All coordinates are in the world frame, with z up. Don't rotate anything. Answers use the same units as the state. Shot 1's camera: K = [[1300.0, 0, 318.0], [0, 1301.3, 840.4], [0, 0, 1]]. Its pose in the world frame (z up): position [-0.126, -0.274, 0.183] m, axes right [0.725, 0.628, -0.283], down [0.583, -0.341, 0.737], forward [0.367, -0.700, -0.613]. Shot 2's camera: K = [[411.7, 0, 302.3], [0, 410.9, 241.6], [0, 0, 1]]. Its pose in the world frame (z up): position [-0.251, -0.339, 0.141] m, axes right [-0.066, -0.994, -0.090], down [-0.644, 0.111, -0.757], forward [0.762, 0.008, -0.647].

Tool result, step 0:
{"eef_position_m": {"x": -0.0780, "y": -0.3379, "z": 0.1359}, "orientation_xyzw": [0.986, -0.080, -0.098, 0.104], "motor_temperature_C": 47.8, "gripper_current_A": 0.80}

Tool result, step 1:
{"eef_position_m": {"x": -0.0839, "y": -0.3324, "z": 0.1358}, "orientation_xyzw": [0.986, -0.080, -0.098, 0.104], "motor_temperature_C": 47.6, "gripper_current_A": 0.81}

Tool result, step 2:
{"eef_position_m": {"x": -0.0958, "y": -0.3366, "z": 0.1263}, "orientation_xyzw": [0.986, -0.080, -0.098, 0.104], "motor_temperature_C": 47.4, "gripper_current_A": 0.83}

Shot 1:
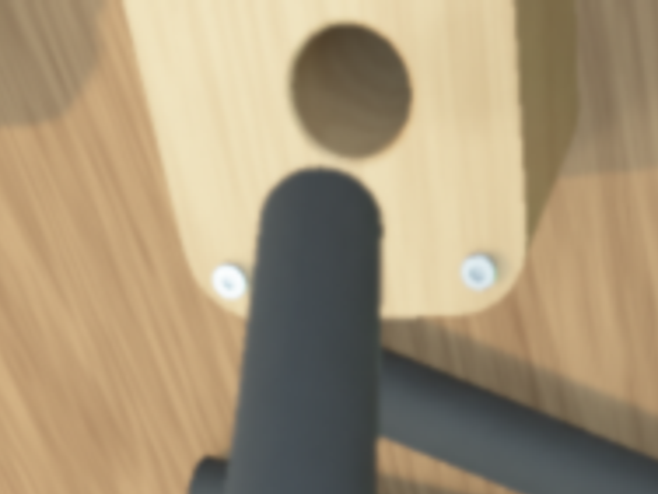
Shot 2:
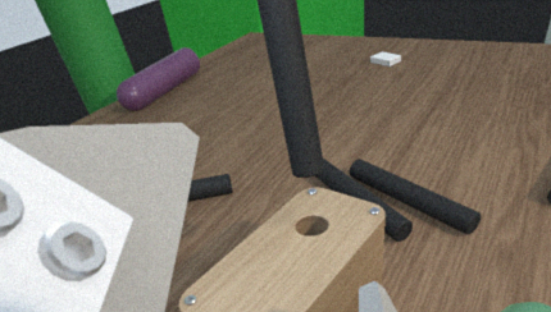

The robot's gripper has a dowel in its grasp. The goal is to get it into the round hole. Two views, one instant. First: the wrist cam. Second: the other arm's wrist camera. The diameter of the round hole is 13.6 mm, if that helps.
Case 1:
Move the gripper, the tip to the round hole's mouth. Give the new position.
{"x": -0.1007, "y": -0.3357, "z": 0.1049}

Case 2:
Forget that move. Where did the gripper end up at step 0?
{"x": -0.0780, "y": -0.3379, "z": 0.1359}

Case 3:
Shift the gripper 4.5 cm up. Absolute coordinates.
{"x": -0.0958, "y": -0.3366, "z": 0.1713}
